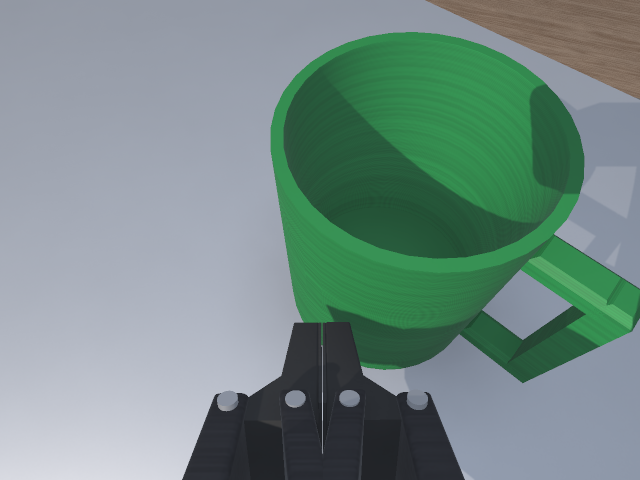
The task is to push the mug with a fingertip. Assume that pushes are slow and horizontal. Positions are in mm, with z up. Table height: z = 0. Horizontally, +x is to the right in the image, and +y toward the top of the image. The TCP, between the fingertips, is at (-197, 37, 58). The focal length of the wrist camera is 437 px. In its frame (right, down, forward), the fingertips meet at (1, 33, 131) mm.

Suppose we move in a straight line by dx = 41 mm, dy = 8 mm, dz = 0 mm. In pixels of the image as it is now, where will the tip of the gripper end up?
(454, 323)

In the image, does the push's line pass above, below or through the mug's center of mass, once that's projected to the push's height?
Below it

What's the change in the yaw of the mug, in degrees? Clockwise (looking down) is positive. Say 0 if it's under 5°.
-19

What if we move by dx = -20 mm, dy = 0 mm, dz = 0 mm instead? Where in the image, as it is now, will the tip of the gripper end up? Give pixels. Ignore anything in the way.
(256, 350)

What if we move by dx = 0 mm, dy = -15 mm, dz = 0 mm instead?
(322, 403)
